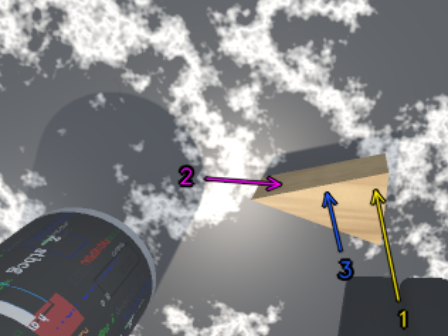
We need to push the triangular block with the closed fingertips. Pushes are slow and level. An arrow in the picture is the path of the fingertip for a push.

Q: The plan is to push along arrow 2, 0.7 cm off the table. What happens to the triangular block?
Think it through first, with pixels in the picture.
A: The push goes from [206, 178] to [279, 184].
In the picture, it goes mostly right.
The center of mass is at [341, 194]. Projected to the push's height, it's at [341, 189].
The push's line passes through the center of mass.
Pushing right, through the center of mass, slides it with almost no turn.
Answer: It slides along with almost no turn.
